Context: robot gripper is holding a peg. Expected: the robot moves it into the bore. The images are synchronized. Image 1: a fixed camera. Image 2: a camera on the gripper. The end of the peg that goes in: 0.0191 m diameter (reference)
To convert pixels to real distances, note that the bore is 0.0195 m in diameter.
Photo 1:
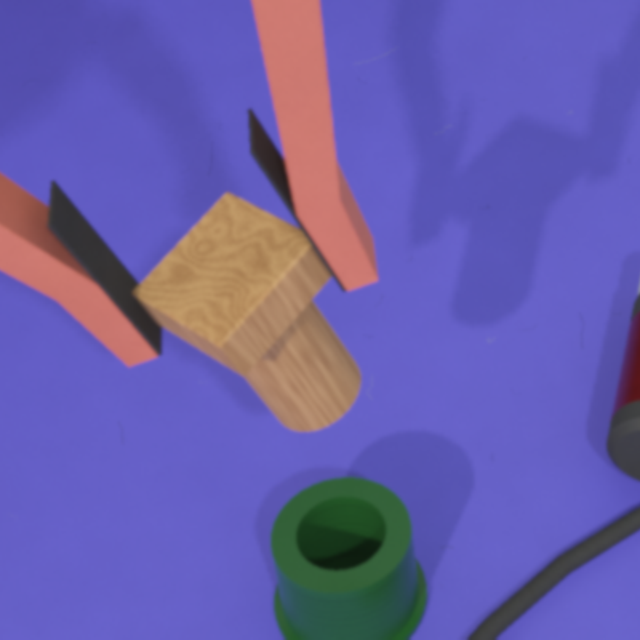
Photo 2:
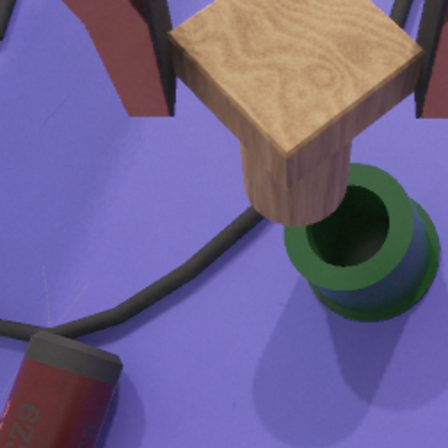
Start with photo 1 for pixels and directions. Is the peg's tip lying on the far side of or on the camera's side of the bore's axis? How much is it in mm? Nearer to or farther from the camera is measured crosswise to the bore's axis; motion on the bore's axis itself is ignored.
4 mm to the far side
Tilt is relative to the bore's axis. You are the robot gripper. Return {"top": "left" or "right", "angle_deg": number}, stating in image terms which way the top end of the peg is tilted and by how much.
{"top": "left", "angle_deg": 18.1}
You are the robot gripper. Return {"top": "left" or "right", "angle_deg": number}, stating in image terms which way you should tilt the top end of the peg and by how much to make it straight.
{"top": "right", "angle_deg": 18.1}
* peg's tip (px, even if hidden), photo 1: [321, 395]
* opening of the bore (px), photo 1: [341, 532]
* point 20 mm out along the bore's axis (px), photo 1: [332, 472]
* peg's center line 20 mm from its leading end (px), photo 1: [279, 340]
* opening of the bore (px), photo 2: [347, 225]
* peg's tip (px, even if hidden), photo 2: [295, 183]
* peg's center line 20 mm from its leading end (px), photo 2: [295, 129]
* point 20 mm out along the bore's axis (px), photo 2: [322, 195]
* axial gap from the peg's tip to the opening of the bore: 39 mm
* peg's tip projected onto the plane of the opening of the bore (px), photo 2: [348, 244]
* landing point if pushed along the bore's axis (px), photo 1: [339, 516]
